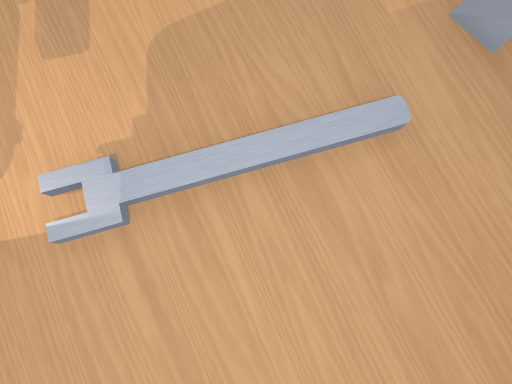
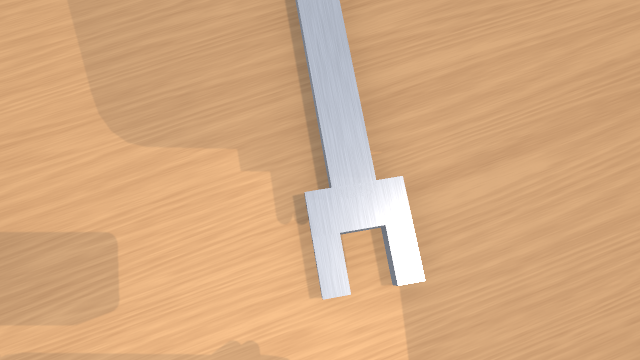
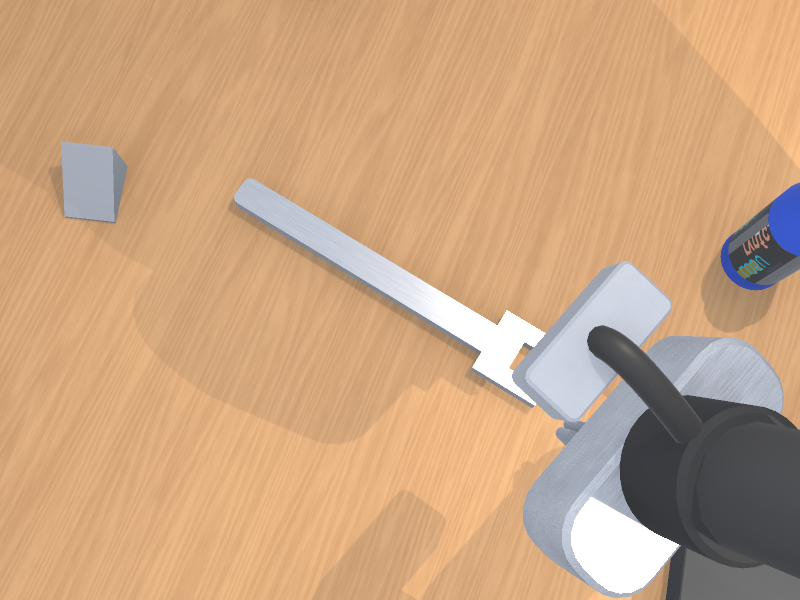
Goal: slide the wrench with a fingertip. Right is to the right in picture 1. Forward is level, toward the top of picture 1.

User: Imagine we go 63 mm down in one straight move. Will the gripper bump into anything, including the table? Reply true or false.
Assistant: true
